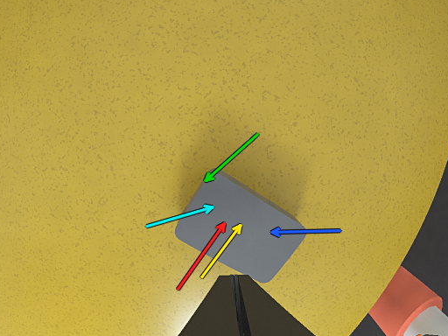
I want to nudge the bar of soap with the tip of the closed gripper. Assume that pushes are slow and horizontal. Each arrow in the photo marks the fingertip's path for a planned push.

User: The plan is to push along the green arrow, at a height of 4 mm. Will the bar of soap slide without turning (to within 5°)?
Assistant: No.
